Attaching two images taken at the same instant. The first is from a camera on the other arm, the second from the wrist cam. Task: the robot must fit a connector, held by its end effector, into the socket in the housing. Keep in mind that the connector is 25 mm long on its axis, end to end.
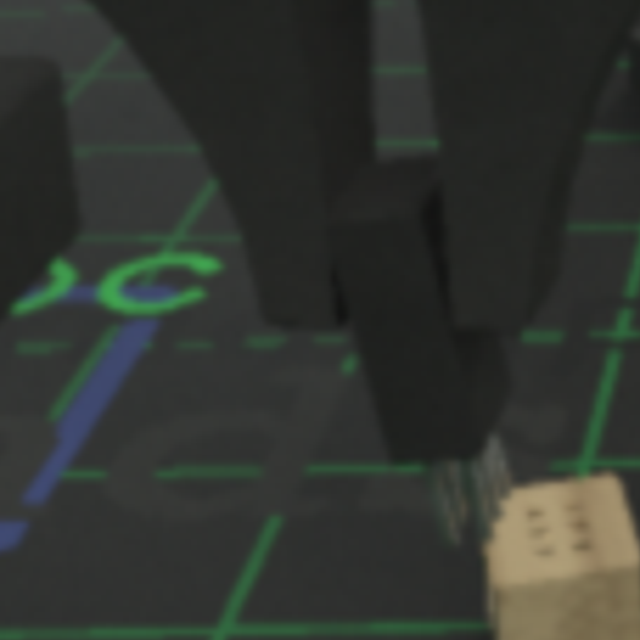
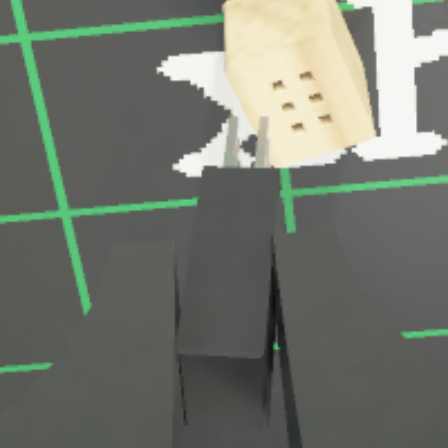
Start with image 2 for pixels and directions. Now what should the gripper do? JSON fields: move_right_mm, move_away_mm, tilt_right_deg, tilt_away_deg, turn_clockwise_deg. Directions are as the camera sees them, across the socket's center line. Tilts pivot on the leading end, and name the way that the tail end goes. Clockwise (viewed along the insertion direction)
{"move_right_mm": 4.7, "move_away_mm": -2.0, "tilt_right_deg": 7, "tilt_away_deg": -2, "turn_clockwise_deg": -19}
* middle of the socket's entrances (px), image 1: (557, 528)
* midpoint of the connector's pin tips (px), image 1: (478, 519)
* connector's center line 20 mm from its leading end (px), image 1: (405, 249)
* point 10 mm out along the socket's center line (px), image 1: (543, 396)
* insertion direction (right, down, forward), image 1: [0.03, 0.91, 0.42]
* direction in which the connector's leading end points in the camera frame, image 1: [0.15, 0.89, 0.44]
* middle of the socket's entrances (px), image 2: (301, 104)
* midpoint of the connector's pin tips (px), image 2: (250, 141)
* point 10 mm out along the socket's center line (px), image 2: (311, 188)
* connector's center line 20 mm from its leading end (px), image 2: (228, 338)
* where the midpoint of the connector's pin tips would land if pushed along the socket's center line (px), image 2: (249, 126)
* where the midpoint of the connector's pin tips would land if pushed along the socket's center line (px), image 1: (482, 545)
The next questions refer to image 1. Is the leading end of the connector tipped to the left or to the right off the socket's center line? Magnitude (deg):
right, 7.1°
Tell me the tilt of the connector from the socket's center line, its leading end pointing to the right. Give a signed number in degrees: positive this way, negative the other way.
7.1
